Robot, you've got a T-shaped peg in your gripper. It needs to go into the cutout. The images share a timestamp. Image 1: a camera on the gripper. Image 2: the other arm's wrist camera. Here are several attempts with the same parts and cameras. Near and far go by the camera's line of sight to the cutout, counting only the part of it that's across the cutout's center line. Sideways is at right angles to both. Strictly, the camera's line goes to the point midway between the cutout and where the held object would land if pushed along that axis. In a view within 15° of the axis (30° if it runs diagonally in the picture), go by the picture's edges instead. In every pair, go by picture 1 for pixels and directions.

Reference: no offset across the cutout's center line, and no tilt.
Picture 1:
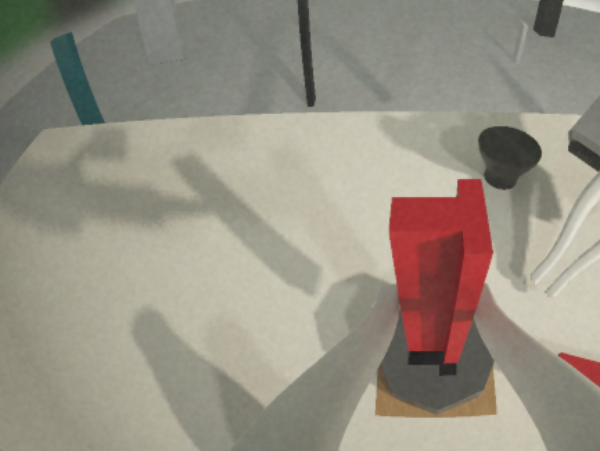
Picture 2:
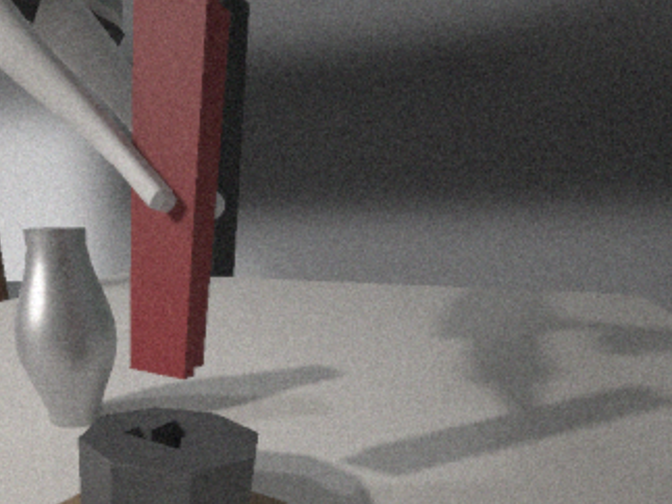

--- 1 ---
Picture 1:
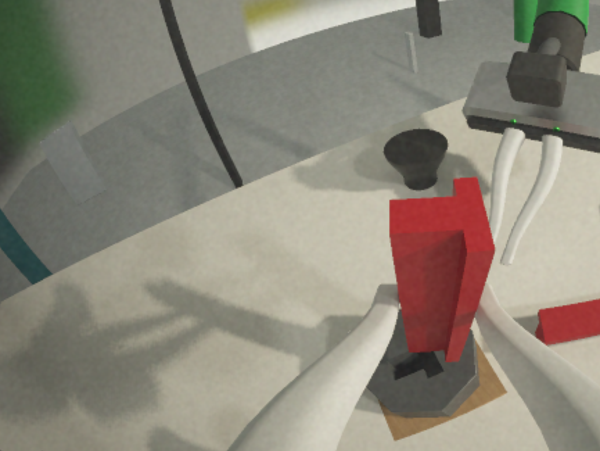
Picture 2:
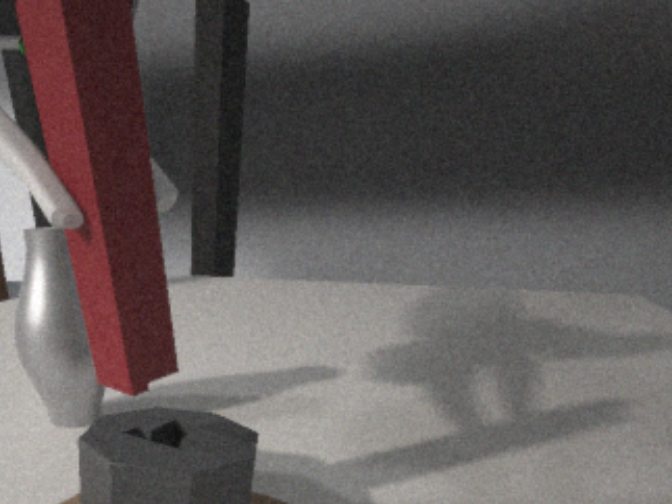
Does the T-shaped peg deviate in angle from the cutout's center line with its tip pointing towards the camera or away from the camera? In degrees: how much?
away, 8°
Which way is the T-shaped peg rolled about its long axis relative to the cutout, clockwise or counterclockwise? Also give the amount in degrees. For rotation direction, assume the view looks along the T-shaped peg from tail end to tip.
clockwise, 19°
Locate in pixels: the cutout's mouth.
(412, 361)
